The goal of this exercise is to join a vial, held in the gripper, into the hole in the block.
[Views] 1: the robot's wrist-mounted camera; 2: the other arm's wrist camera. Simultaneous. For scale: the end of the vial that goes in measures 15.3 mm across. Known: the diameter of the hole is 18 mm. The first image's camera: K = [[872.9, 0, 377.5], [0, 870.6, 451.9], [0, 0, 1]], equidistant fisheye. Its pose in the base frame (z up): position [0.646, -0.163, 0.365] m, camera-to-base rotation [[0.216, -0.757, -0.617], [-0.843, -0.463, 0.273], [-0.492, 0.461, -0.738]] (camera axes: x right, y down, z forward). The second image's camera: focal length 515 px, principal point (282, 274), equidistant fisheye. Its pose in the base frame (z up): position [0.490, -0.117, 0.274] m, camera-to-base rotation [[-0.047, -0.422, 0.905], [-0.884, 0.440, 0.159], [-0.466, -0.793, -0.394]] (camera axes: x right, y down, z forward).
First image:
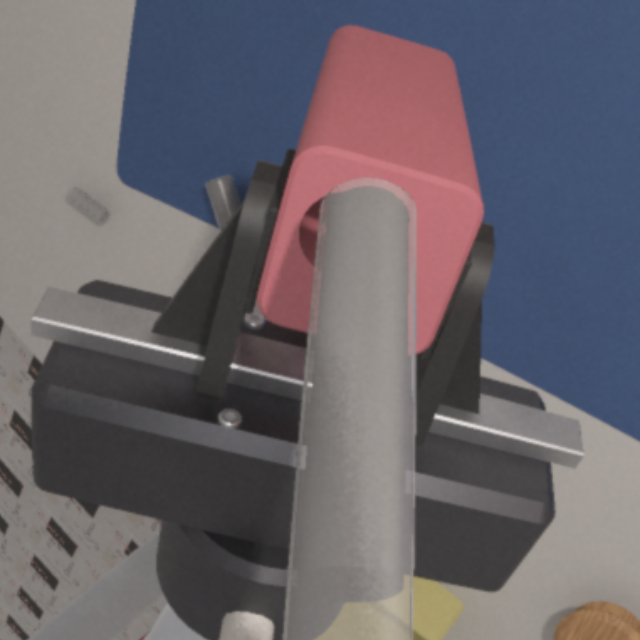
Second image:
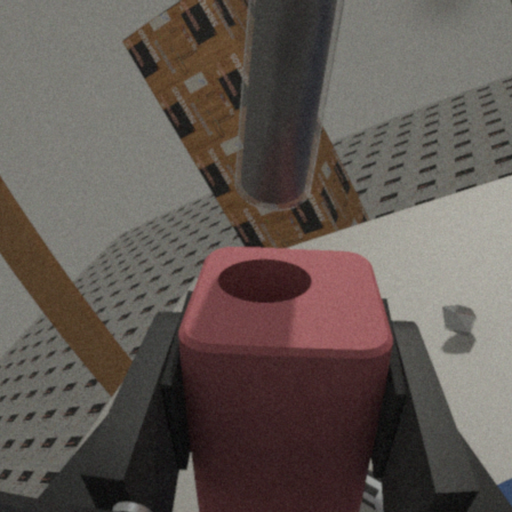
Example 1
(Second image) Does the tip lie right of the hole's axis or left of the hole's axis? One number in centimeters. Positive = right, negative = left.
0.1
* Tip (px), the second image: (272, 189)
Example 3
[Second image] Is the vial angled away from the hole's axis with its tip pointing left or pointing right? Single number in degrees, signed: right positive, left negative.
-4.4
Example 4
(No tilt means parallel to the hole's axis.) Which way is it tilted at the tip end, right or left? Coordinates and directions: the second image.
left
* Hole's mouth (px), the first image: (348, 236)
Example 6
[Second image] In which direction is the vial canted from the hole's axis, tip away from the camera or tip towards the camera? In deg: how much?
Away, 19.7 deg
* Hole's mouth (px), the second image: (264, 279)
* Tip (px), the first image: (368, 208)
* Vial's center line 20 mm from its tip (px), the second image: (283, 102)
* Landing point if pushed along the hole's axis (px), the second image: (270, 251)
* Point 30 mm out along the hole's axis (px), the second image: (267, 122)
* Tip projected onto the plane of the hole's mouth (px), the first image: (371, 175)
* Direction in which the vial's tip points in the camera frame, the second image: [-0.11, 0.68, 0.72]
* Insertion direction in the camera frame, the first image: [0.02, -0.66, 0.75]
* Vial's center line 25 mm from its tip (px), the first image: (362, 333)
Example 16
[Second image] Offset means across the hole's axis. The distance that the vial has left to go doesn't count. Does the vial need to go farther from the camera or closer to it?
Closer to the camera, by 13 mm.
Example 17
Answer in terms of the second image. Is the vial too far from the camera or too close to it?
Too far from the camera, by 13 mm.
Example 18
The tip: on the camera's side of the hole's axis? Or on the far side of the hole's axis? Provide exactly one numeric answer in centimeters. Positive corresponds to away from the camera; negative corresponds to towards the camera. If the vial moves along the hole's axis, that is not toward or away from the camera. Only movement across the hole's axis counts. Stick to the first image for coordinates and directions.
-1.2
